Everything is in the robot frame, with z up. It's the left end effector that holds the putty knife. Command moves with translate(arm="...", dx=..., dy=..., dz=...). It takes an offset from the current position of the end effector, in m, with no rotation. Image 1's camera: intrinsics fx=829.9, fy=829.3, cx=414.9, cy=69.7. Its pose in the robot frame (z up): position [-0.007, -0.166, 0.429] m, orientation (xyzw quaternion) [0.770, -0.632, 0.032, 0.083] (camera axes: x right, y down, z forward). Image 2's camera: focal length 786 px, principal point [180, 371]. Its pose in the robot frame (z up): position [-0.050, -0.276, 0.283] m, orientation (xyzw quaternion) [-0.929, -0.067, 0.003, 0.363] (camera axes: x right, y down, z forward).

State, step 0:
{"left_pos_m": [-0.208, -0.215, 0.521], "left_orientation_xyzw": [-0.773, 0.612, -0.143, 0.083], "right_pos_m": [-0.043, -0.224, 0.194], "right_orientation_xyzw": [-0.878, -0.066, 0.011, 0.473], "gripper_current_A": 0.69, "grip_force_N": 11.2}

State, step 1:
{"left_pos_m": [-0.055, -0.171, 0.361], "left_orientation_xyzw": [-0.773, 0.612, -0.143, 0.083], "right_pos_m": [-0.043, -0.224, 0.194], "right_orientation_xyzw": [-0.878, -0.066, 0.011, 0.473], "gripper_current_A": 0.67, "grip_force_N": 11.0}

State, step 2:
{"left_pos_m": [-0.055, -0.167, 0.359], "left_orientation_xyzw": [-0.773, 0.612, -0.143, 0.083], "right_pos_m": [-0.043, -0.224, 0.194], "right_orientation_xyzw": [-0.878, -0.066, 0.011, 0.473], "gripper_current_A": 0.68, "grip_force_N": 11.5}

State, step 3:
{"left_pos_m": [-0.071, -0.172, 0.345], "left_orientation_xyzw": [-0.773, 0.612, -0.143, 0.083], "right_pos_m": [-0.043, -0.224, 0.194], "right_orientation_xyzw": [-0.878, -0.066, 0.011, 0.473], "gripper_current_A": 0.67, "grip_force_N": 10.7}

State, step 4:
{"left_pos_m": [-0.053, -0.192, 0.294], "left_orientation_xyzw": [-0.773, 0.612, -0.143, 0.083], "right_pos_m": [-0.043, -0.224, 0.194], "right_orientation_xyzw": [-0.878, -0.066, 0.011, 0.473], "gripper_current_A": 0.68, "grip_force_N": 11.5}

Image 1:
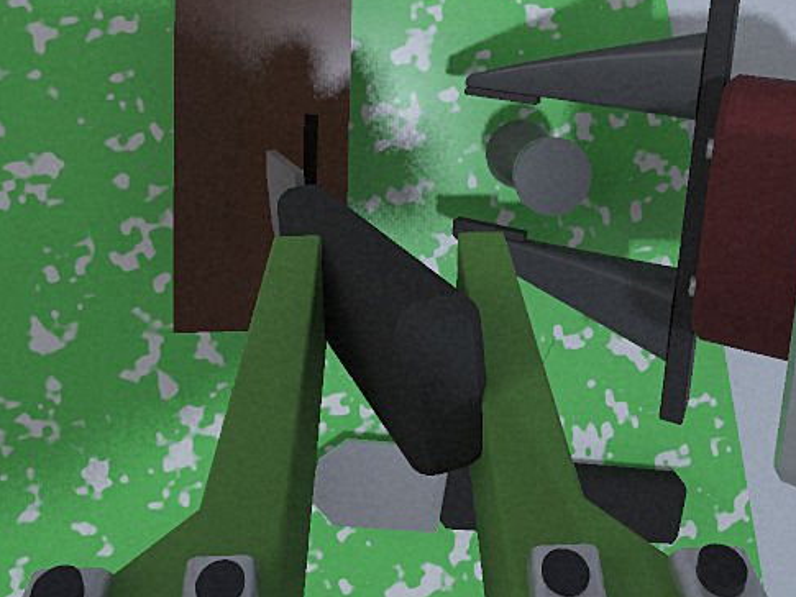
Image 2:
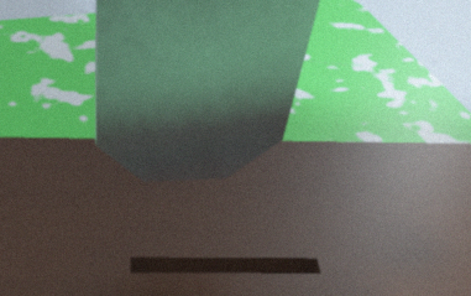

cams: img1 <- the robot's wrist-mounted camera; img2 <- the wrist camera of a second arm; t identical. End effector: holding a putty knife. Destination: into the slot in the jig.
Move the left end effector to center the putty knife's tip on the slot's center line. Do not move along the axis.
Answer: translate(arm="left", dx=0.008, dy=-0.009, dz=0.000)
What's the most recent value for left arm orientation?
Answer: [-0.773, 0.612, -0.143, 0.083]
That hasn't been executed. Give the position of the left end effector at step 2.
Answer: [-0.055, -0.167, 0.359]
